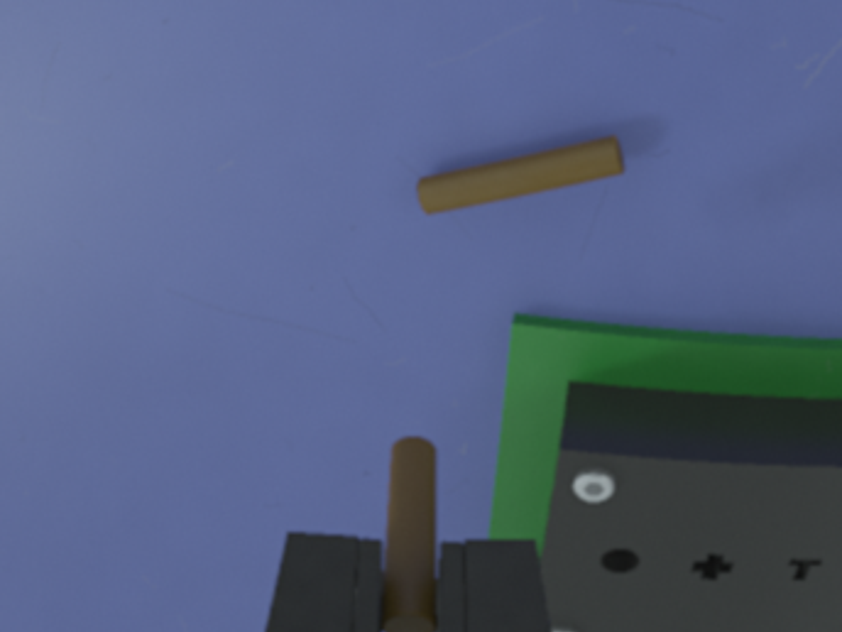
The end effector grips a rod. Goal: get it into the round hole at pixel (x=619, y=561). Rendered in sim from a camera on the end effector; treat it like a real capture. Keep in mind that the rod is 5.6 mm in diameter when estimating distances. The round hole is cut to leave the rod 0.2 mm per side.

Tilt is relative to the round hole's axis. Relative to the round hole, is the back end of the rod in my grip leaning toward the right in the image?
Yes

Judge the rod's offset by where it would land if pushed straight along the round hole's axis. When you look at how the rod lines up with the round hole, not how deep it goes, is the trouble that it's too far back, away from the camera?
No

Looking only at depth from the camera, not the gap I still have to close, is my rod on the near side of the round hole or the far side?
It's on the near side.

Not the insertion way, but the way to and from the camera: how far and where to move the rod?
32.1 mm farther from the camera

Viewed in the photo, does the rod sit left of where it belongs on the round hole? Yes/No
Yes

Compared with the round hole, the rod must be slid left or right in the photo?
Right
